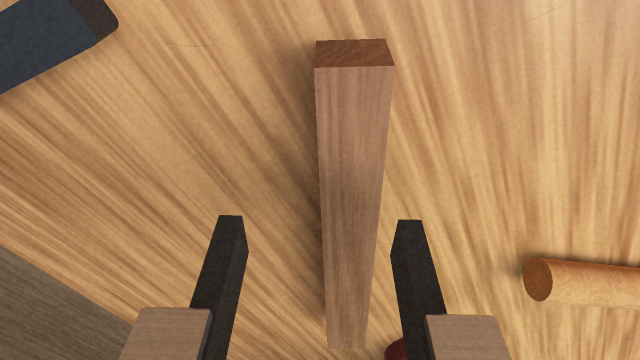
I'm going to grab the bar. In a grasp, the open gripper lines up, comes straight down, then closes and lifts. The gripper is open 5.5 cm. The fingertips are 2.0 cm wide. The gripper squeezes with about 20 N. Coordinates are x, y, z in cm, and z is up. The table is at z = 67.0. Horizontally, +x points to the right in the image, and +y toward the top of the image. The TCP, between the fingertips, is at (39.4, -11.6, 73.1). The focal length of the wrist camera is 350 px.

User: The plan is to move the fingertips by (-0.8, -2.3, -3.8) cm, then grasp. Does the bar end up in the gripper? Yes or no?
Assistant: No

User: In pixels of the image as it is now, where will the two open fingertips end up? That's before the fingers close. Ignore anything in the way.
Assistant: (250, 203) and (359, 206)

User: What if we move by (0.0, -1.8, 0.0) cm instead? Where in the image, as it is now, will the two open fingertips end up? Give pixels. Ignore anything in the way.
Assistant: (252, 259) and (387, 262)
